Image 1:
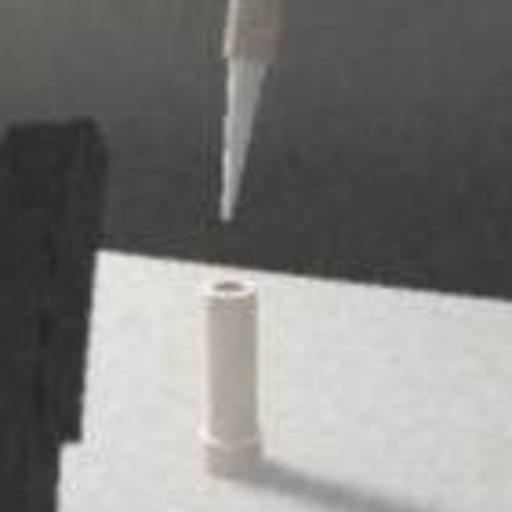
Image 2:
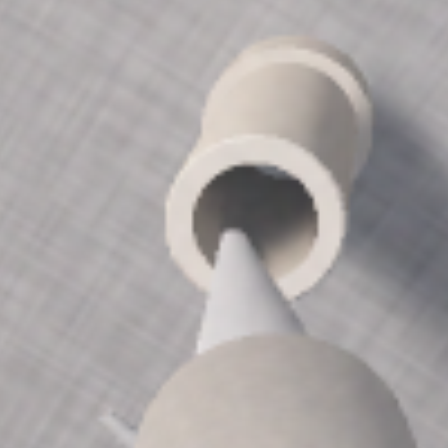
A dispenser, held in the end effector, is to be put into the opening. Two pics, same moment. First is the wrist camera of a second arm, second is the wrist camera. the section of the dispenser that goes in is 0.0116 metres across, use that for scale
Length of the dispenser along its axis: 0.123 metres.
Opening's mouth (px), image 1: (229, 287)
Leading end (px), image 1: (226, 219)
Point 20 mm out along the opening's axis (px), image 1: (228, 229)
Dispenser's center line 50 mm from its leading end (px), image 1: (247, 69)
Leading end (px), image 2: (233, 242)
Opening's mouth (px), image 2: (255, 223)
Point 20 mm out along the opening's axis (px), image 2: (237, 275)
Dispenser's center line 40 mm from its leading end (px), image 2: (259, 388)
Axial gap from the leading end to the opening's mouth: 22 mm
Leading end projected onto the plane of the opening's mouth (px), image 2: (253, 188)
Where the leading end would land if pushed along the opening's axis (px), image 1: (227, 283)
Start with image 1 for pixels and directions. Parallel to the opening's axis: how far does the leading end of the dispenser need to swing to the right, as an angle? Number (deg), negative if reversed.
7
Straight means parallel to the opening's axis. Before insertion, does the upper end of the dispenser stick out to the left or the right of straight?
right
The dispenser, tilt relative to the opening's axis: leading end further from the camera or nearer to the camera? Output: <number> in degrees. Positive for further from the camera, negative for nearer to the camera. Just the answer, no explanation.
-1
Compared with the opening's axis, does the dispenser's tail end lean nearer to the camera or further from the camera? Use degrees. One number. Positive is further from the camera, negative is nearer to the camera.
1
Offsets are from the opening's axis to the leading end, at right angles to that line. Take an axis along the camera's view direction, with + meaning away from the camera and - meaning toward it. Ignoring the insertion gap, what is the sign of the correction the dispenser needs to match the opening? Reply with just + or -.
-
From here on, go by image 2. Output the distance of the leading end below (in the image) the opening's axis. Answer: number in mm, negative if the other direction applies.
-4
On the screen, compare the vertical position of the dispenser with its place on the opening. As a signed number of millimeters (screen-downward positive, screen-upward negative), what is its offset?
-4 mm
